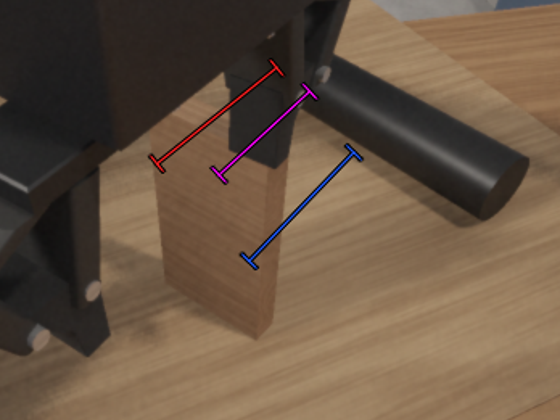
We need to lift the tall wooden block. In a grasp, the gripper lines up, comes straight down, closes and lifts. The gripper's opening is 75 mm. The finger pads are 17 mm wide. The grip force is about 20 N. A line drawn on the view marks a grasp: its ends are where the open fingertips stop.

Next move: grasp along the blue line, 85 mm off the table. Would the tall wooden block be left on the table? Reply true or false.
true
